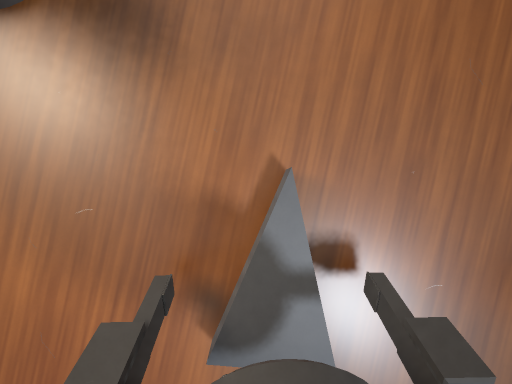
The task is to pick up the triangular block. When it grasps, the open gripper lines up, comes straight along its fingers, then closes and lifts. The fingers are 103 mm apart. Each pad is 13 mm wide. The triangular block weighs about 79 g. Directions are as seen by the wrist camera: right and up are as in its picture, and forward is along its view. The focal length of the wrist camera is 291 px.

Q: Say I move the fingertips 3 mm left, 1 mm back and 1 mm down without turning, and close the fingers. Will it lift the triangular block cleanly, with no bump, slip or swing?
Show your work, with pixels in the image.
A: Open fingertips: [167, 286] and [359, 283]
Their height above the table: 18 mm
Way in: clear.
The fingers overlap it by 8 mm from their tips.
Width at the pads: 46 mm
Once gripped, the pads press on it about 20° from head-on.
Weight: about 79 g
Center of mass: [276, 294]
The pads can hold that.
Answer: Yes.

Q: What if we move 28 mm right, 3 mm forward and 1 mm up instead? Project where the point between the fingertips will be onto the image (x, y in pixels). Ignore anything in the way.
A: [320, 278]

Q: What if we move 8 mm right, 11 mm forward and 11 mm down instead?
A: [281, 296]
